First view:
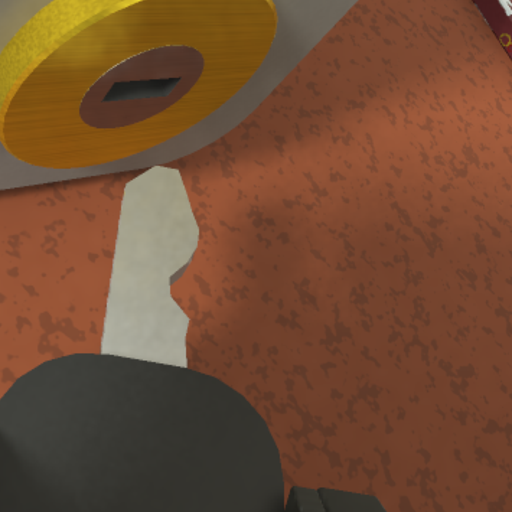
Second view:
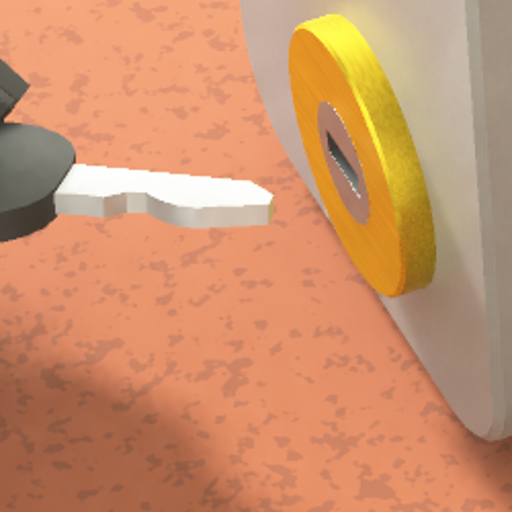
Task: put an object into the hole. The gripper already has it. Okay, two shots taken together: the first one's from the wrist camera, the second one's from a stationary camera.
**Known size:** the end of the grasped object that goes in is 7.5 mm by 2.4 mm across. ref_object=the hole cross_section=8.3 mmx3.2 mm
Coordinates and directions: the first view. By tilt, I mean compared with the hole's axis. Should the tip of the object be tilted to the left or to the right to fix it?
The tip should be tilted to the left.
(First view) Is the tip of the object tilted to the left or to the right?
The tip is tilted to the right.
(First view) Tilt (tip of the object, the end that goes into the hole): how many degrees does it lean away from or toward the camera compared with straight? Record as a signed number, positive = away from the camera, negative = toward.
25°
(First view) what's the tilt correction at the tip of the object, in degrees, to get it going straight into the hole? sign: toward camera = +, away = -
+25°
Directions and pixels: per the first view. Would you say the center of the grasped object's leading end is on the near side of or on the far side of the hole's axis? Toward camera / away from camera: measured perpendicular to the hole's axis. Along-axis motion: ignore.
far side
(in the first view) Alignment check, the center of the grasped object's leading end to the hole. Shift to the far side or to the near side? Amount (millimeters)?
2.3 mm to the near side
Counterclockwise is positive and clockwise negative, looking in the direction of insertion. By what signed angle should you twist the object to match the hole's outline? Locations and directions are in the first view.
-17°
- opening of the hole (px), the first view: [142, 89]
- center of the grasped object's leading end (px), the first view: [164, 175]
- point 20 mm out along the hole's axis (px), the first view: [227, 265]
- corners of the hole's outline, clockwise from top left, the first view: [114, 81], [182, 76], [167, 95], [100, 101]
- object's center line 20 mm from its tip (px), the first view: [145, 352]
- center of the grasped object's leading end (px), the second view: [270, 209]
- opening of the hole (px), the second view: [343, 163]
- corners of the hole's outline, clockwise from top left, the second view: [326, 128], [358, 175], [360, 198], [329, 151]
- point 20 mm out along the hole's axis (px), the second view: [161, 223]
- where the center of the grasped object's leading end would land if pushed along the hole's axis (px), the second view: [346, 184]
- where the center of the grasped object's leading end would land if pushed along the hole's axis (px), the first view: [131, 105]
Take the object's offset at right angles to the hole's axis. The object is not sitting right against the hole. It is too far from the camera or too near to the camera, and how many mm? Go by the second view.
Too far from the camera, by 1.7 mm.
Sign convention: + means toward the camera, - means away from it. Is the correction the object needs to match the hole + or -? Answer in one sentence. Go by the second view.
The correction is +.
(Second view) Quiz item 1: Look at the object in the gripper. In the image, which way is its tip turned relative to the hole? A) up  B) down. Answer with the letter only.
B
